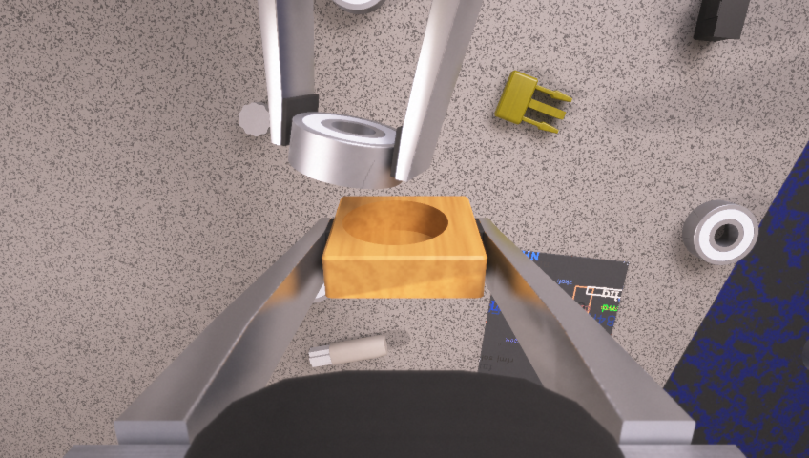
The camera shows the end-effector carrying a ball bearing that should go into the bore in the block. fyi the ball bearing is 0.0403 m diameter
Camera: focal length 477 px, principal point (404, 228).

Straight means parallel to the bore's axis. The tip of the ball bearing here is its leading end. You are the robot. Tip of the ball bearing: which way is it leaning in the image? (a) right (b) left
b

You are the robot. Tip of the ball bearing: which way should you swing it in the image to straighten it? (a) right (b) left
a

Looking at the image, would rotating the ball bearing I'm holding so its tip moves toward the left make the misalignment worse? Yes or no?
Yes

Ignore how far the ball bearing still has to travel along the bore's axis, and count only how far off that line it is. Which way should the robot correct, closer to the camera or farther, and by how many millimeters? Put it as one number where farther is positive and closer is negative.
+6.0 mm

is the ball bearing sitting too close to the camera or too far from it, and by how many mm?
too close to the camera, 6.0 mm

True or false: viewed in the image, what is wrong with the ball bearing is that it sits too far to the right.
False

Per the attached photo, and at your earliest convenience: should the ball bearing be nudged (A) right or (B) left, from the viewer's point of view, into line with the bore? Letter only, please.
A
